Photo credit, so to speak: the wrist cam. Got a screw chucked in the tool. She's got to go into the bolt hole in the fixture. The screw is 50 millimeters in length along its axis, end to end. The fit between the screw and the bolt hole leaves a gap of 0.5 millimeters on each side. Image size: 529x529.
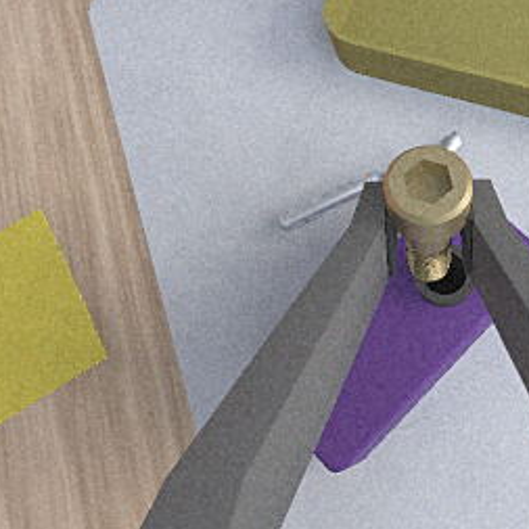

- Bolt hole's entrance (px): [444, 273]
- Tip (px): [429, 262]
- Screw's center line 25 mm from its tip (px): [428, 228]
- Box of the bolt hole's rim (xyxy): [422, 251, 466, 294]
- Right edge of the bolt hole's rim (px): [466, 272]
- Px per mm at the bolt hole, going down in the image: 3.4

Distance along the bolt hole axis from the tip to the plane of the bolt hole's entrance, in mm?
Unclear when looking along the axis: about 0 to 14 mm. A look from the side would settle it.
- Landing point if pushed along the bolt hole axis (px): [430, 268]

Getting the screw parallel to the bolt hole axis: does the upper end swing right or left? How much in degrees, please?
3° left

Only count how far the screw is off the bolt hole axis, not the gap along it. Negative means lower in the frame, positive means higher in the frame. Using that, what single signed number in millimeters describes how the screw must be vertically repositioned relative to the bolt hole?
-1 mm

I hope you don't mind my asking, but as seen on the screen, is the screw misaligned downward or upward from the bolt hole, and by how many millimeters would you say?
Upward, 1 mm

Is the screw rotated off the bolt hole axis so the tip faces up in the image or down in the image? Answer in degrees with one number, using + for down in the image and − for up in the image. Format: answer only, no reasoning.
6
